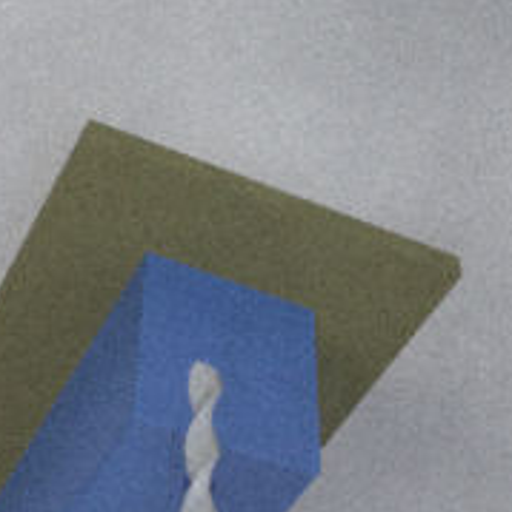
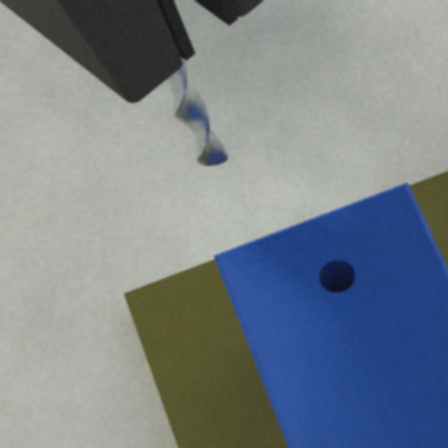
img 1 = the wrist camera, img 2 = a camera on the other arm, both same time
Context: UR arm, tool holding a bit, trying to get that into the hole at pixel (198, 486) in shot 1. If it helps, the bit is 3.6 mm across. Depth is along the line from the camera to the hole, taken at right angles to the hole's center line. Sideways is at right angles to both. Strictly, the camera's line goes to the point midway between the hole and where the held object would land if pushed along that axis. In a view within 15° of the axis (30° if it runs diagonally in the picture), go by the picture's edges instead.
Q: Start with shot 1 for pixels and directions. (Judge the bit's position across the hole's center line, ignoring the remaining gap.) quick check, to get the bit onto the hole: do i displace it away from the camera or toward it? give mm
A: away from the camera, 20.2 mm

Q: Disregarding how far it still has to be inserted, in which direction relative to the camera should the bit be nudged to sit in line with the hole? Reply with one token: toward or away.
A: away

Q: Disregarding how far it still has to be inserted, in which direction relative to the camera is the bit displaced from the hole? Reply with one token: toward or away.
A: toward

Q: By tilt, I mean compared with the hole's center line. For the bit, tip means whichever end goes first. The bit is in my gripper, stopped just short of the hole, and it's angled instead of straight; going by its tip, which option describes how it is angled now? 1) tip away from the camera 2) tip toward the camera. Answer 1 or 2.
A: 1
